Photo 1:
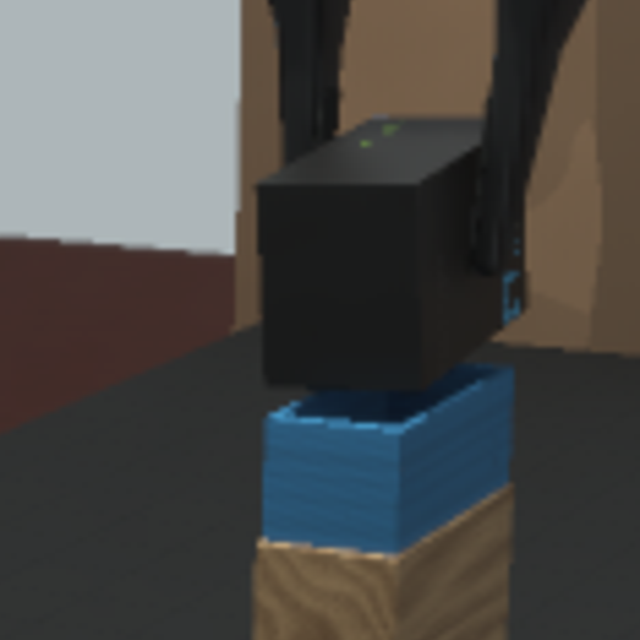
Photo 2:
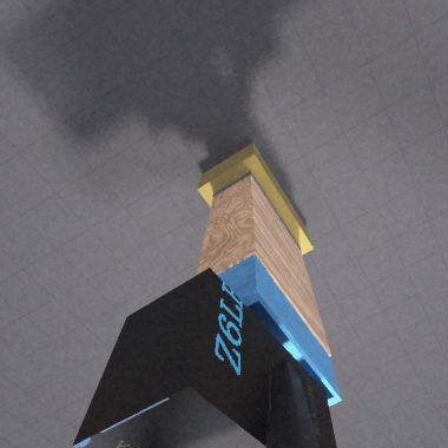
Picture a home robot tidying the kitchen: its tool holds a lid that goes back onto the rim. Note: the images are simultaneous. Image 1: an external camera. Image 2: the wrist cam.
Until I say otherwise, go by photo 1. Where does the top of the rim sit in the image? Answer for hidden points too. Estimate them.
(393, 391)
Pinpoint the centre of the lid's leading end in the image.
(399, 348)
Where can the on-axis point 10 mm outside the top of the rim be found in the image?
(395, 333)
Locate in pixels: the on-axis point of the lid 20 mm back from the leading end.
(395, 234)
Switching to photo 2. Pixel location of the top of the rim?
(272, 367)
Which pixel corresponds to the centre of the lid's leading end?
(236, 356)
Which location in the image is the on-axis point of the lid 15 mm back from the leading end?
(234, 402)
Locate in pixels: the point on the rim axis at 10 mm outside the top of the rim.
(274, 392)
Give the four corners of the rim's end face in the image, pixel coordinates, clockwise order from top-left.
(188, 327), (256, 290), (341, 400), (284, 427)
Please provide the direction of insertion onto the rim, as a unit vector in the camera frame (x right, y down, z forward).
[-0.09, -0.46, 0.88]
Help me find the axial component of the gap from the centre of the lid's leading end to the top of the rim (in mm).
4.5
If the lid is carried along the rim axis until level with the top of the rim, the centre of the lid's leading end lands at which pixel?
(236, 346)
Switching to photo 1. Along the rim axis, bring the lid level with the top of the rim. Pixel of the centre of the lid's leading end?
(398, 374)
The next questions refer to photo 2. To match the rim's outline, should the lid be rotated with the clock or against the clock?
with
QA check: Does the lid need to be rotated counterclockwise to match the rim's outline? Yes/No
No
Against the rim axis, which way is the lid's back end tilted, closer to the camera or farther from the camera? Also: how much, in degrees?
4.0° farther
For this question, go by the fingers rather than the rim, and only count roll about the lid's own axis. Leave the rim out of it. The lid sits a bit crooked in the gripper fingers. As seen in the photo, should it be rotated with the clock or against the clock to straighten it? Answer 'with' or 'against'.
with
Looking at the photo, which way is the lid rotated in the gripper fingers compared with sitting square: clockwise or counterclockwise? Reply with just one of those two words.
counterclockwise
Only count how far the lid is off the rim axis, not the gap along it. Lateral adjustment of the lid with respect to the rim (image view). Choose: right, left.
Right
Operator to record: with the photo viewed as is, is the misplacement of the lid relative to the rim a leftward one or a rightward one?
Leftward
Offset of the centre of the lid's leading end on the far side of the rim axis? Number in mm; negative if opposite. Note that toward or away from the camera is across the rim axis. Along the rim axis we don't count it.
-9.7
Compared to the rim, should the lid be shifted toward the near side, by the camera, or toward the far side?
Toward the far side, 9.7 mm.
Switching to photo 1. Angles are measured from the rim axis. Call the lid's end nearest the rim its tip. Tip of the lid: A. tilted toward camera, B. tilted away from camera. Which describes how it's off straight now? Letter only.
B
